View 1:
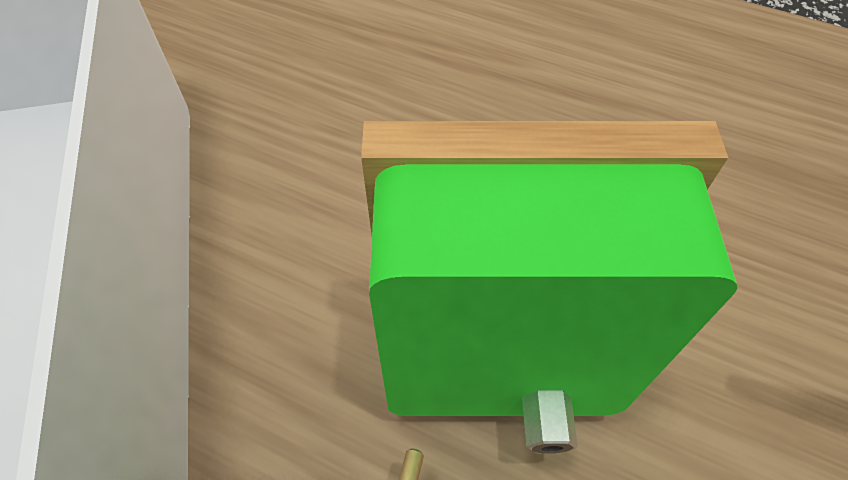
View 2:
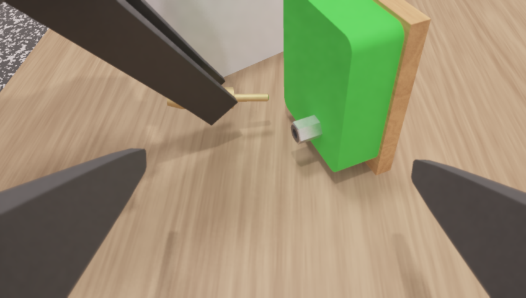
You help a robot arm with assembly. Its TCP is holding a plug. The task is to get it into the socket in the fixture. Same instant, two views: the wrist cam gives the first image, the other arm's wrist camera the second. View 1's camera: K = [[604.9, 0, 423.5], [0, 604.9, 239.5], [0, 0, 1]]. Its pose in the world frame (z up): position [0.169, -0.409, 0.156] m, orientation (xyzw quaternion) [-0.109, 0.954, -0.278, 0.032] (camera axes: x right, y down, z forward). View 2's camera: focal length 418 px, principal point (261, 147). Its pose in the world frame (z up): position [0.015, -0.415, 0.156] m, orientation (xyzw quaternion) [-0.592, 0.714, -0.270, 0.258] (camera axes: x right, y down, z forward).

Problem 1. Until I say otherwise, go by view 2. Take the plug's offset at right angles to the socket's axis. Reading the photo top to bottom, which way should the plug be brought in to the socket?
Toward the bottom
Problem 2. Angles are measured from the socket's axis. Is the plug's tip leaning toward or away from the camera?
It's leaning toward the camera.
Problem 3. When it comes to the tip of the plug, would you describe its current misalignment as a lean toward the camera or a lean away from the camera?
Toward
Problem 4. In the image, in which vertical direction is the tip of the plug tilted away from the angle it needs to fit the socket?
Down
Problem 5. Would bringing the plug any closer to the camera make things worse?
No
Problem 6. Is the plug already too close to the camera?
No
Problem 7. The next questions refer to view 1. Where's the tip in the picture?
(415, 451)
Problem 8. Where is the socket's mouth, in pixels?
(552, 448)
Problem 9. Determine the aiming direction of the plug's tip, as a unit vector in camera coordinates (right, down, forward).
[0.24, -0.72, 0.65]
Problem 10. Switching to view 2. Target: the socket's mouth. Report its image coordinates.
(295, 133)
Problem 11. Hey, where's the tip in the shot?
(268, 97)
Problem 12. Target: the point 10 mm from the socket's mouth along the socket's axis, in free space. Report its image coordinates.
(275, 140)
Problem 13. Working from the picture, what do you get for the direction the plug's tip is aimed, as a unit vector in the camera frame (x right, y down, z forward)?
[0.98, -0.03, 0.18]
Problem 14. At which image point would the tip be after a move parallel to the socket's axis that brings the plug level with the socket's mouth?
(269, 97)
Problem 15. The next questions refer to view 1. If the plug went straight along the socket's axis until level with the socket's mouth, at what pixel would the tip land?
(415, 448)
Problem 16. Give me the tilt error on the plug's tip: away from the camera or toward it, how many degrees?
Away from the camera, 11°
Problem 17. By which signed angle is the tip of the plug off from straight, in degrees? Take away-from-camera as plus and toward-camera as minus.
+11°
